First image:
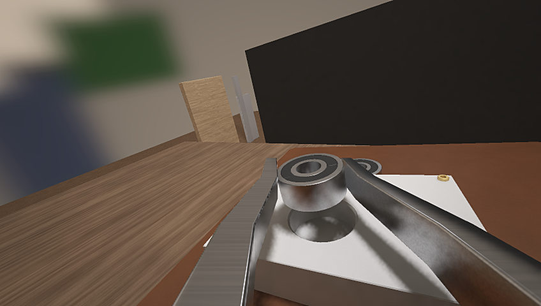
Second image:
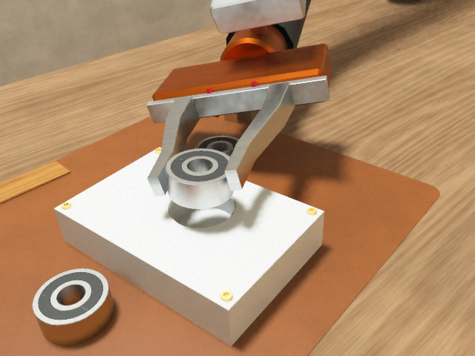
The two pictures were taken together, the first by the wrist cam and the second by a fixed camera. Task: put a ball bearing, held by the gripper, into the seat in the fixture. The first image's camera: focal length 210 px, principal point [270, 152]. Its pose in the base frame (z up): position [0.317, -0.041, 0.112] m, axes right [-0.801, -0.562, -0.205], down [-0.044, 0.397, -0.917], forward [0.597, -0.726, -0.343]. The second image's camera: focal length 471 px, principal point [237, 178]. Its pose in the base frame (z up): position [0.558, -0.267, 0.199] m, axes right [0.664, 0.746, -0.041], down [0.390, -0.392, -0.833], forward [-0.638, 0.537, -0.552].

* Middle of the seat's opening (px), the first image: [321, 216]
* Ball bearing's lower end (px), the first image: [313, 190]
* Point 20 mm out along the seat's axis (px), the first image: [317, 187]
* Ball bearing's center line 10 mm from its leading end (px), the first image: [310, 176]
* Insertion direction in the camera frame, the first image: [0.20, 0.92, 0.34]
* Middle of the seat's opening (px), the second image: [202, 206]
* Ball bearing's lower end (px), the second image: [201, 188]
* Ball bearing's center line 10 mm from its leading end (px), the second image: [200, 174]
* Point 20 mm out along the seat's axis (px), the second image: [199, 178]
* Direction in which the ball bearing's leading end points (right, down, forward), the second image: [0.00, 0.83, 0.55]
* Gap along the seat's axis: 16 mm
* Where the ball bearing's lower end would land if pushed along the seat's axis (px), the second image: [203, 210]
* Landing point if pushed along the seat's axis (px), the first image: [316, 212]
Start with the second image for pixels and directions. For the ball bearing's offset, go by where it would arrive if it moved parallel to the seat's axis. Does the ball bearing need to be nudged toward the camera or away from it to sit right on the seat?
Away from it
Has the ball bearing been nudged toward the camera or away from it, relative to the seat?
Toward it
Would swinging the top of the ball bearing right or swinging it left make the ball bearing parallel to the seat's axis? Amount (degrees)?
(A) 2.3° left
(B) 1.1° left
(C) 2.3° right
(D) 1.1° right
A
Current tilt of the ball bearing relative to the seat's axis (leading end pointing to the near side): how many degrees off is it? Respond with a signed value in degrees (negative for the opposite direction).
-0.3
